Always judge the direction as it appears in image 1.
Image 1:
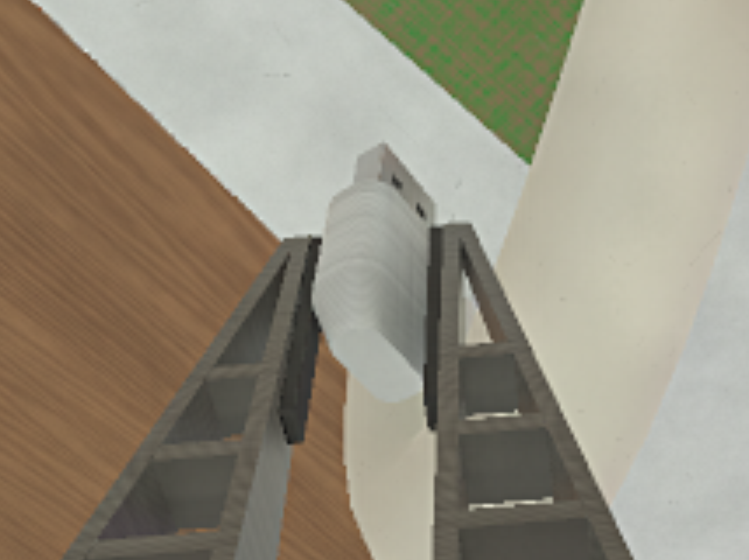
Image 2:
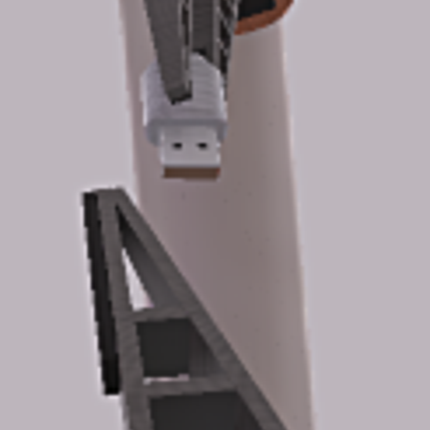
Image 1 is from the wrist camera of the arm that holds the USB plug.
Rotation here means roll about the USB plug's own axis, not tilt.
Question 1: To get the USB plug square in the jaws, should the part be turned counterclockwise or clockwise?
Clockwise
